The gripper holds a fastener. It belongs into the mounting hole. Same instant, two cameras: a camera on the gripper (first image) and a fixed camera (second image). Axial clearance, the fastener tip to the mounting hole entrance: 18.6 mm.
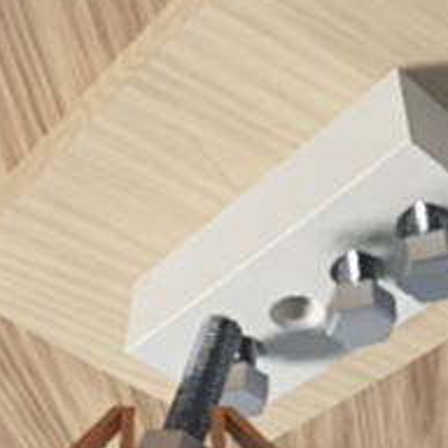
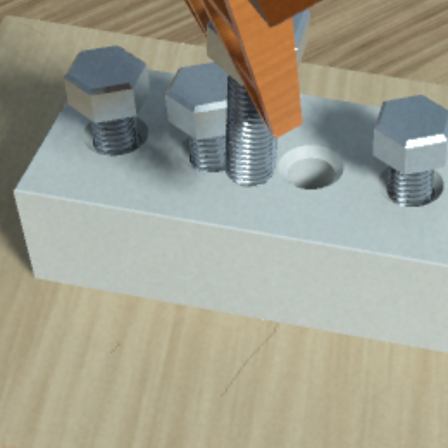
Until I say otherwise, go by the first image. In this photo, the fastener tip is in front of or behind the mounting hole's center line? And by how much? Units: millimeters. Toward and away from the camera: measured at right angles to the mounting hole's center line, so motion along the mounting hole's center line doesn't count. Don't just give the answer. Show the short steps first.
The first image: tip at x=223, y=327, mounting hole at x=295, y=313
The second image: tip at x=249, y=168, mounting hole at x=311, y=167
Let g be the gap along the axis, d the offset away from the first image's camera, and s the offset to the right in the first image
s ≈ -14.4 mm
In the first image it looks 2.4 mm out along the axis: 0.77 g + 0.64 d + 0.03 s = 2.4
In the second image it looks -9.6 mm across the axis (right is positive): 0.89 d - 0.45 s = -9.6
Solving: g = 18.7 mm, d = -18.1 mm
Answer: in front, 18.1 mm
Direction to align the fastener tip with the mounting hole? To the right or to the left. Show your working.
Tip at x=223, y=327, mounting hole at x=295, y=313
Gap along the axis ≈ 18.6 mm
Pushed straight in, it lands at x=227, y=254
Its miss has a component of 69.2 px to the left
Scale that way ≈ 4.81 px/mm
Offset = 69.2 / 4.81 = 14.4 mm
Answer: right
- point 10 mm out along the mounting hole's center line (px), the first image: x=296, y=350
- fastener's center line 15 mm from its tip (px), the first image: x=200, y=390
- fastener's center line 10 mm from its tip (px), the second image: x=252, y=128
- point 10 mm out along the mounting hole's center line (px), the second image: x=310, y=123
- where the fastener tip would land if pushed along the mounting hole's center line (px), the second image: x=255, y=251
